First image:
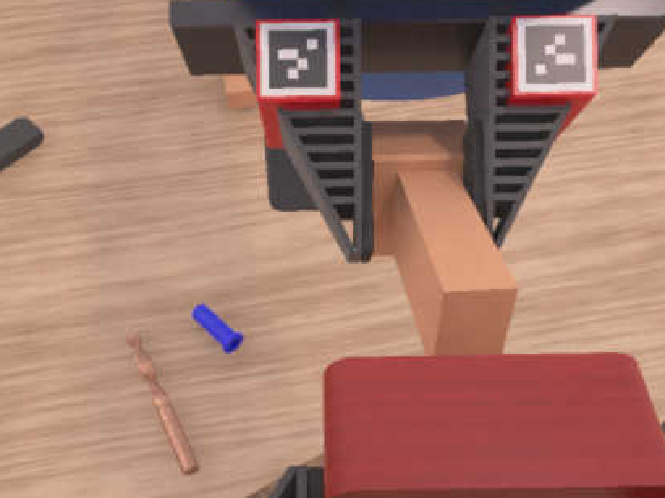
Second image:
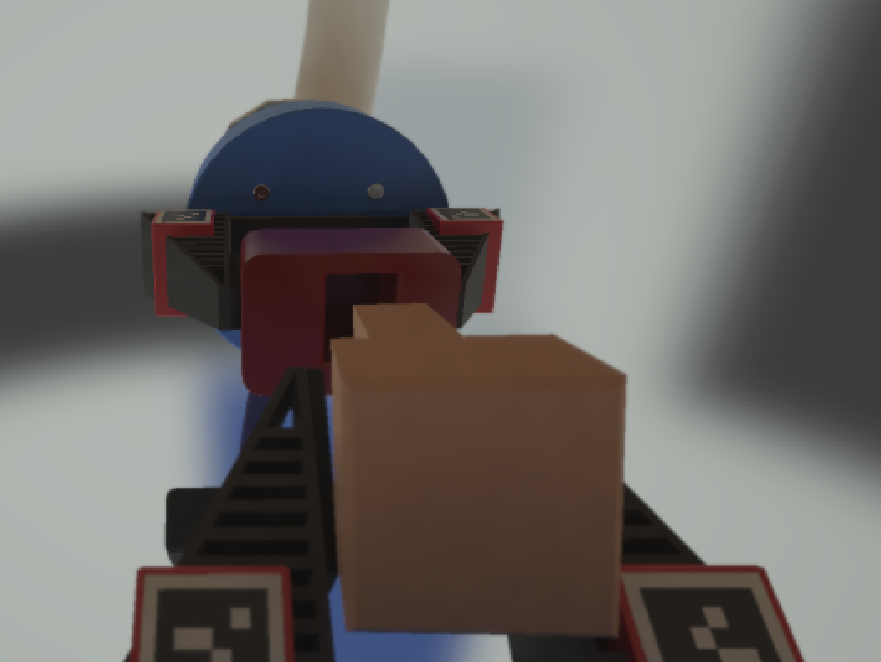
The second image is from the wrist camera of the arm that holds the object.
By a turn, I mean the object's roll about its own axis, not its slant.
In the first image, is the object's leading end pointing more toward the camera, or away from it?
Toward
